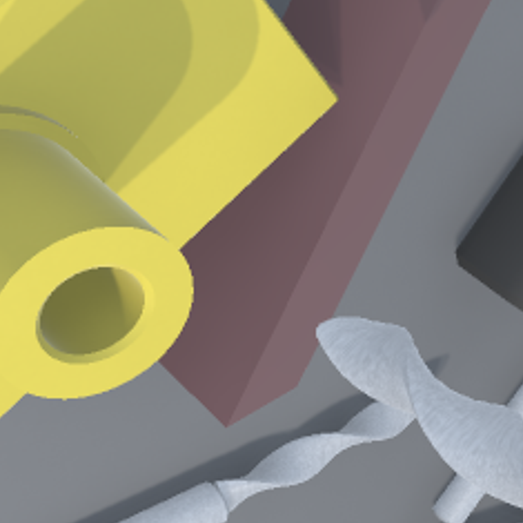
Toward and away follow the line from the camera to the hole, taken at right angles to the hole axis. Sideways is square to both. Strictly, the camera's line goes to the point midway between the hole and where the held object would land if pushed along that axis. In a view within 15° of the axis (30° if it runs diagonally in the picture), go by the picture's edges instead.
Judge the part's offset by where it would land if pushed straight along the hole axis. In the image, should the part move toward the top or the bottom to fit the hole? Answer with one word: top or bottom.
bottom
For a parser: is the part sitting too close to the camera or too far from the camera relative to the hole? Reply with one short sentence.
It is too far from the camera.
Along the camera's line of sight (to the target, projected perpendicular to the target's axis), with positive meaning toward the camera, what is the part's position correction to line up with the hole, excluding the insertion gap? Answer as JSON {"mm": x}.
{"mm": 14}
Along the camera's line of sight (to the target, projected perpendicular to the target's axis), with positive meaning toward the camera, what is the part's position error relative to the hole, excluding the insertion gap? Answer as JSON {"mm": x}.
{"mm": -14}
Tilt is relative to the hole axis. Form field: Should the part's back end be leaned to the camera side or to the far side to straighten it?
The back end should be leaned 11° to the far side.
